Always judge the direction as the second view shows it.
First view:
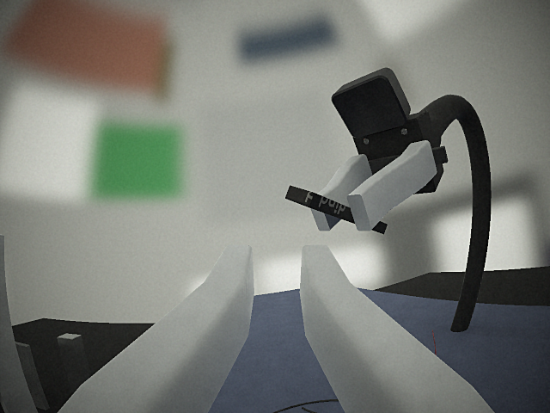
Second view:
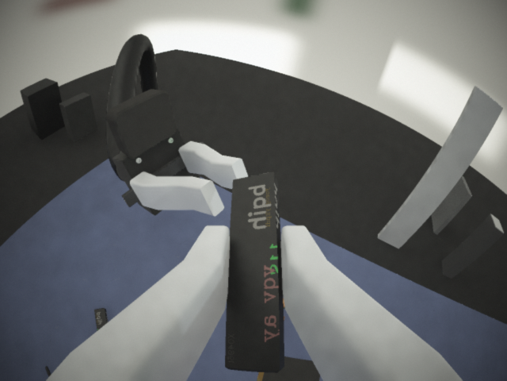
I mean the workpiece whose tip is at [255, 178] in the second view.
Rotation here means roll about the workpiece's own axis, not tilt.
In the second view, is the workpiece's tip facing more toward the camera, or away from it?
Away

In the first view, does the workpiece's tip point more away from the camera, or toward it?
Toward

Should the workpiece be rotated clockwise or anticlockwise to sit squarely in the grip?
Clockwise

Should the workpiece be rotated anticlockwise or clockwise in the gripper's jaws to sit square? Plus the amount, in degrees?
Clockwise, 18.4°
